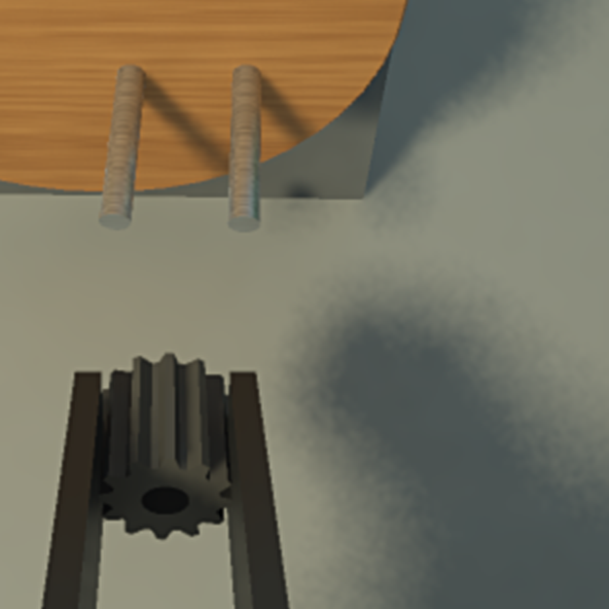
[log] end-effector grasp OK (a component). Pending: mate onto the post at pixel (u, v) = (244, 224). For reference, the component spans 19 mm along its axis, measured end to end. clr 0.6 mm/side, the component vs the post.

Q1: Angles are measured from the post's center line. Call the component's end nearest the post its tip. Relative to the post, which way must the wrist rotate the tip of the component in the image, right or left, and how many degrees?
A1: Right, 4 degrees

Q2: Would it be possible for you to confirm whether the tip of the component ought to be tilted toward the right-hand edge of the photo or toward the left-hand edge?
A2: It ought to be tilted toward the right-hand edge.

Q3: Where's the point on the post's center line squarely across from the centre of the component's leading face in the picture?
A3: [240, 401]

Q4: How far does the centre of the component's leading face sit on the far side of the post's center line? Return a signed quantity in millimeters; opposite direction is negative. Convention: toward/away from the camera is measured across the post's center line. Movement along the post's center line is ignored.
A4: -1.2

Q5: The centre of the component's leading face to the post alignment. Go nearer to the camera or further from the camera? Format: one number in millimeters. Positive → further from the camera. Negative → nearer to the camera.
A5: +1.2

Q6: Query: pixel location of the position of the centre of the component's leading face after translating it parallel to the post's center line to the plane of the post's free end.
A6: [177, 218]

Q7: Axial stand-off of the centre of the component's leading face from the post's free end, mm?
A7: 33.1 mm

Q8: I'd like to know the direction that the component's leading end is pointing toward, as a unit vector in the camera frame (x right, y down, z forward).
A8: [0.00, -0.59, 0.81]

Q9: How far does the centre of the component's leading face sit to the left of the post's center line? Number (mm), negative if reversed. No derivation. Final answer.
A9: +12.3

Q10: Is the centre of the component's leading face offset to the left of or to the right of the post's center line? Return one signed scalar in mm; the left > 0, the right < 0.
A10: +12.3

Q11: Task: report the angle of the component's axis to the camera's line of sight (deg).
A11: 51

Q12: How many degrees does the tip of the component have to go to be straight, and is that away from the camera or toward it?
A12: 19°, toward the camera

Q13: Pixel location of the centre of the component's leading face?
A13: [165, 394]

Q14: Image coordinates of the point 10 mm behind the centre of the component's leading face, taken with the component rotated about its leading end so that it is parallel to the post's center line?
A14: [161, 457]
